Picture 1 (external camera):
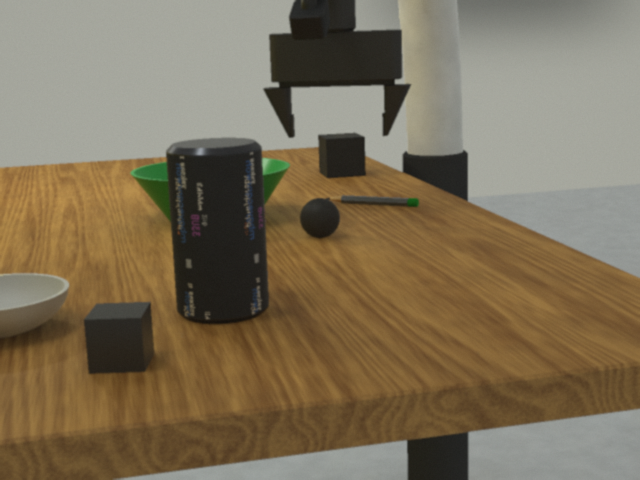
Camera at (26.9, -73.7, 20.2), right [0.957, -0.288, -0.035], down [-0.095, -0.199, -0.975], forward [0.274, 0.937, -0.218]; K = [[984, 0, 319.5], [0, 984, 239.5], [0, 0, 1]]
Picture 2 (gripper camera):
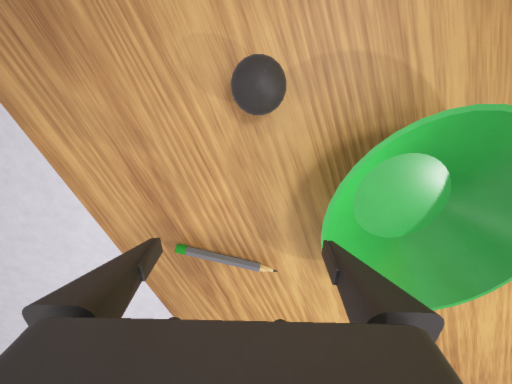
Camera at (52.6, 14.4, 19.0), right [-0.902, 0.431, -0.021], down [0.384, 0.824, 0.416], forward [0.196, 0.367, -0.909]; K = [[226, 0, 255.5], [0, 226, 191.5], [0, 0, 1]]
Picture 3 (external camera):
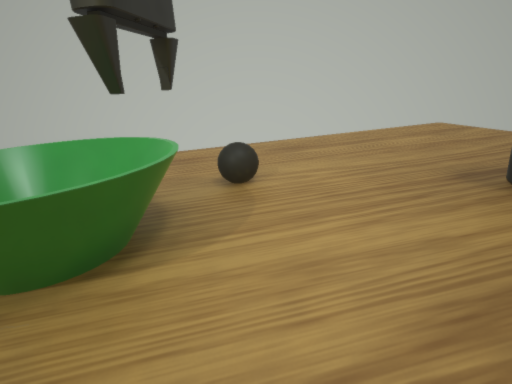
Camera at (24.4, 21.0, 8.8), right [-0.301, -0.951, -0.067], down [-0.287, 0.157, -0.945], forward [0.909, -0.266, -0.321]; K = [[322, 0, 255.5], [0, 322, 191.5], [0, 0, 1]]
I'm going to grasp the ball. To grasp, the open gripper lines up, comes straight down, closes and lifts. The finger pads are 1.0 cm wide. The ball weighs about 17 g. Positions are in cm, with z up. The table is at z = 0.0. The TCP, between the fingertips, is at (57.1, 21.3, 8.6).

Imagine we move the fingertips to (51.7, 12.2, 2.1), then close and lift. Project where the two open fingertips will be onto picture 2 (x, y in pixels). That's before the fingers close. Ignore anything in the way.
(188, 47) and (331, 47)

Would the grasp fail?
Yes.
